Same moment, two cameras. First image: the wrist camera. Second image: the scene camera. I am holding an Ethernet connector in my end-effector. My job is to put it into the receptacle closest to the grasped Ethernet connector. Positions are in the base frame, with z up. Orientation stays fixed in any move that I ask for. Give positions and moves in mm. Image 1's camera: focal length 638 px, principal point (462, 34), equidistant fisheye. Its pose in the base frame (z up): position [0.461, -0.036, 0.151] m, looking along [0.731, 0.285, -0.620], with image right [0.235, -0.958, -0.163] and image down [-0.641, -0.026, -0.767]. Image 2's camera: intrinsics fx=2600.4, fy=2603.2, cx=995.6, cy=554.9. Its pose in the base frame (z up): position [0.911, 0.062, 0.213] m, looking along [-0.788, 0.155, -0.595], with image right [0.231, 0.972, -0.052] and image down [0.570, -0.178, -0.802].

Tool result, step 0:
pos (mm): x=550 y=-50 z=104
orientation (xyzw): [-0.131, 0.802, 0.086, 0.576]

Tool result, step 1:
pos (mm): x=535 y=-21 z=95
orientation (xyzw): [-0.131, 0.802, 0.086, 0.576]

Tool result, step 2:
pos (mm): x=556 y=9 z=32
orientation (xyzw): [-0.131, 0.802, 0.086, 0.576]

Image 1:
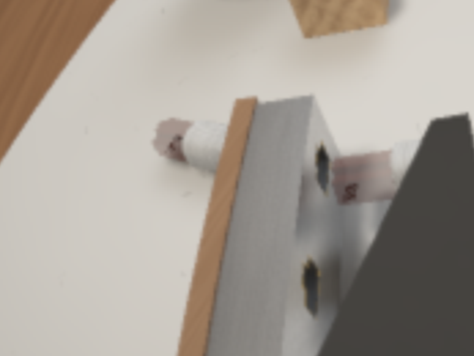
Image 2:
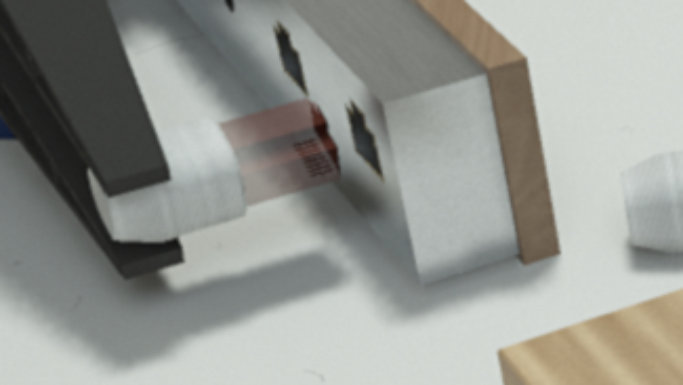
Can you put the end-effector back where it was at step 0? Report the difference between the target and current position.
x=-6 y=-59 z=72
